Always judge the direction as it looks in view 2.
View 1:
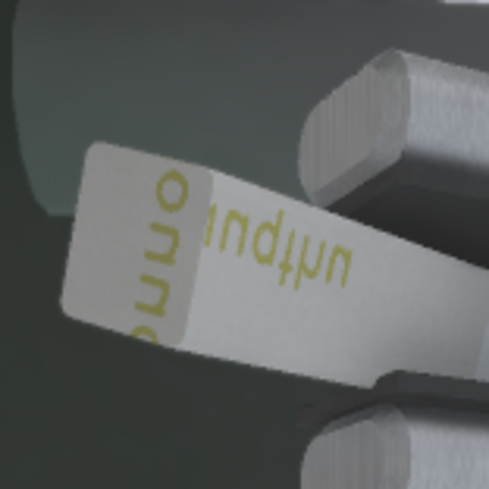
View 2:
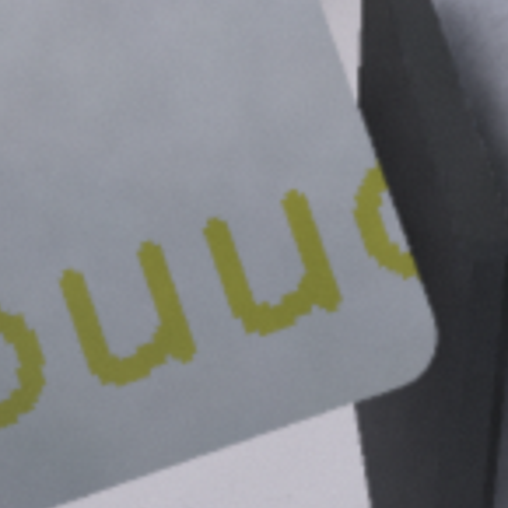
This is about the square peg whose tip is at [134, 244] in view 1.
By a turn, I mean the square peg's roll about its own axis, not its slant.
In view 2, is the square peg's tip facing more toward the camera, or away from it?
away

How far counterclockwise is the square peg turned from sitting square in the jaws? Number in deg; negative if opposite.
19
